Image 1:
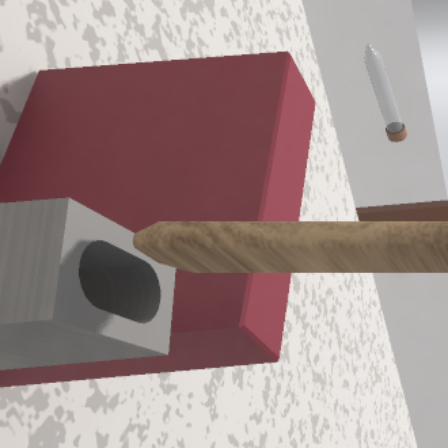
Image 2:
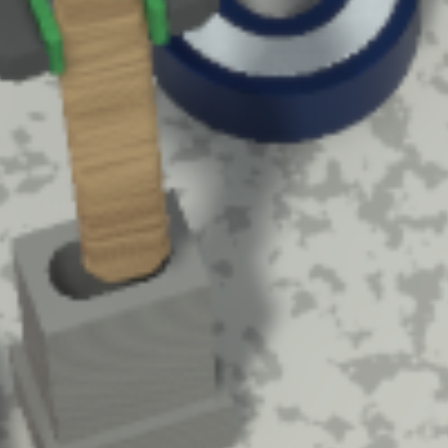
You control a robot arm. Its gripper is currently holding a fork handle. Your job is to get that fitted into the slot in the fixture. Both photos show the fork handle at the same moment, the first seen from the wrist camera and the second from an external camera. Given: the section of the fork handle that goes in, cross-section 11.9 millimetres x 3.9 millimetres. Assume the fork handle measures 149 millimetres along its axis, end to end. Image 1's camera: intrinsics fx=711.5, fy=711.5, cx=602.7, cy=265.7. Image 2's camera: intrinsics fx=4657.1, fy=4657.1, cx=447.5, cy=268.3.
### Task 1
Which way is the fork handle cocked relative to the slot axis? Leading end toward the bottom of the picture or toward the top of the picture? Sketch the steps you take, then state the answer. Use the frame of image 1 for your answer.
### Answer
Leading end at (149, 248)
30 mm back along its center line: (368, 248)
If it were straight, that would be at (370, 229)
The difference has a component of 18.8 px toward the bottom of the picture
At about 7.3 px/mm, that's 18.8 / 7.3 = 2.6 mm
Its rear end leans asin(2.6 / 30) = 5° that way, so its leading end points toward the top of the picture
Answer: up

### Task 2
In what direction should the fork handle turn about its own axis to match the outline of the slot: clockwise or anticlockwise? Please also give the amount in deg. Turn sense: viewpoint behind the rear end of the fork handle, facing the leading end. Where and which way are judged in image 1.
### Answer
4° anticlockwise

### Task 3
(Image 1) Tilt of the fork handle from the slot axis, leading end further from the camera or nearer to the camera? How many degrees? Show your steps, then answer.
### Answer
If it were straight, the fork handle would be seen about 60° from end-on
It's seen about 57° from end-on
Its rear end leans 60 - 57 = 3° nearer to the camera, so its leading end points further from the camera
Answer: 3° further
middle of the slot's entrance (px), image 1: (123, 283)
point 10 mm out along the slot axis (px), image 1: (197, 277)
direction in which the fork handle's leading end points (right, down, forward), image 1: [-1.00, 0.00, 0.00]
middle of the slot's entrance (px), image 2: (109, 260)
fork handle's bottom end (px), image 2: (128, 271)
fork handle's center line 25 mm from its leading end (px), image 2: (116, 169)
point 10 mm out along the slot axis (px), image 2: (106, 227)
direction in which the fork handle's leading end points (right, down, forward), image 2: [0.00, 0.53, 0.85]
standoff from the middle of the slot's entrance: 3.9 mm
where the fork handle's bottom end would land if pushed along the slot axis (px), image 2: (129, 284)
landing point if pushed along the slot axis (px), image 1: (119, 250)
